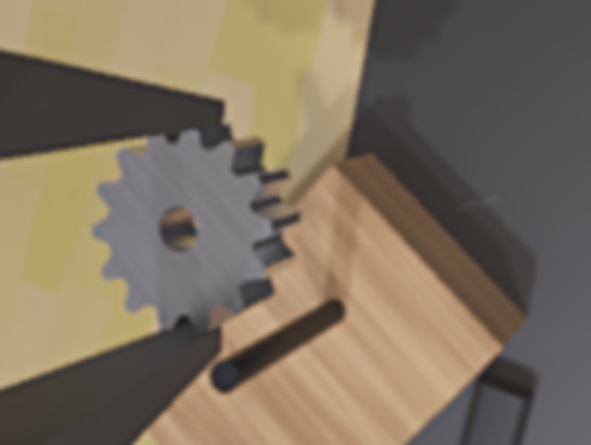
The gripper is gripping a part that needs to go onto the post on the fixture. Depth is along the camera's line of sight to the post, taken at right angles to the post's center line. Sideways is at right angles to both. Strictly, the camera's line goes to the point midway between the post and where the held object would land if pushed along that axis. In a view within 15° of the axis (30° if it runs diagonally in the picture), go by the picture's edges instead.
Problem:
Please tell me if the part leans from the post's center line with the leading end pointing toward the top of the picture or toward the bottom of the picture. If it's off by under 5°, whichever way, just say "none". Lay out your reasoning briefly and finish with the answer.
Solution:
Leading end at (213, 219)
10 mm back along its center line: (182, 228)
If it were straight, that would be at (182, 228)
The difference has a component of 0.0 px toward the top of the picture
At about 5.8 px/mm, that's 0.0 / 5.8 = 0.0 mm
Its tail end leans asin(0.0 / 10) = 0° that way
Answer: none
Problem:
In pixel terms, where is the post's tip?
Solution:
(223, 377)
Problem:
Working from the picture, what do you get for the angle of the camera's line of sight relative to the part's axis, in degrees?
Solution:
32°
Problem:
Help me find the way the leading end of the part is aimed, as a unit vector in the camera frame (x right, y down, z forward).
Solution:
[0.32, 0.02, 0.95]
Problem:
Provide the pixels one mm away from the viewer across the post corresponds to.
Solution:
4.8
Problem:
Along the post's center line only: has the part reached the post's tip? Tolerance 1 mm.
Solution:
Yes
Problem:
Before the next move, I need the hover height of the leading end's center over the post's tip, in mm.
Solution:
0.1 mm
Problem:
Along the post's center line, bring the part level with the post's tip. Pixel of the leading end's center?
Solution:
(213, 218)
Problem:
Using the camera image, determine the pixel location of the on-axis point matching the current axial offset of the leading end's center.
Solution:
(222, 377)
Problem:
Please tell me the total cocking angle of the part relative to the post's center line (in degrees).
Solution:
0°
